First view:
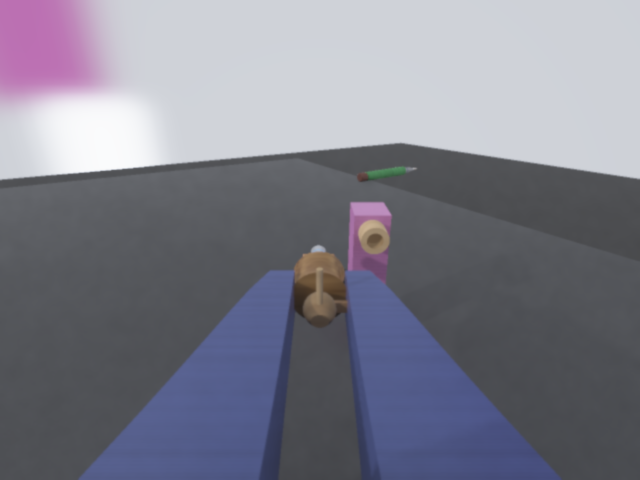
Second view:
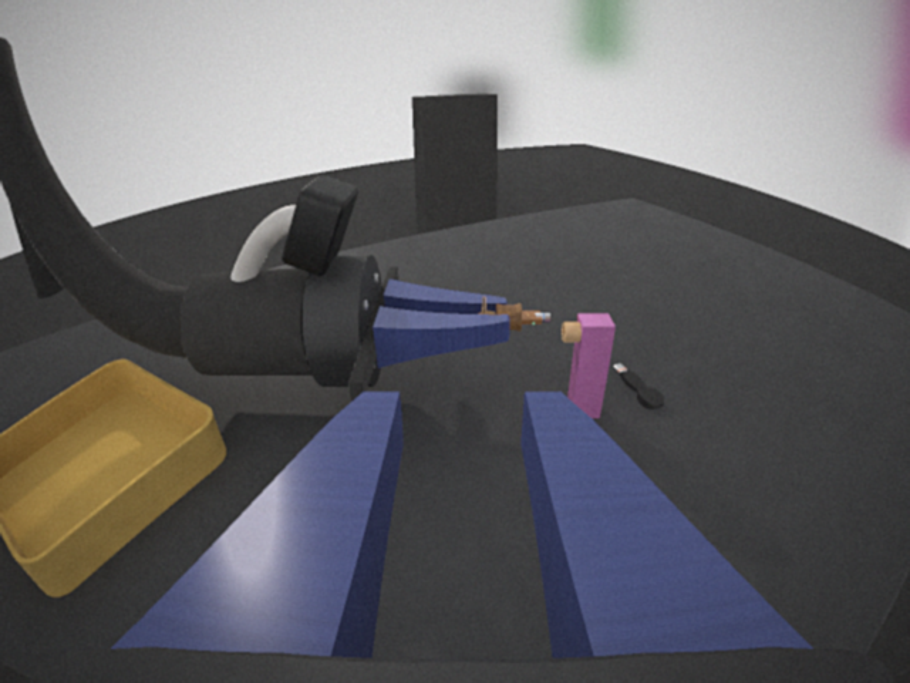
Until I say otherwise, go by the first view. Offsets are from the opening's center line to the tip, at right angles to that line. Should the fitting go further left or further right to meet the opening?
right
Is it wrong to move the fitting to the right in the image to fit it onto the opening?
No
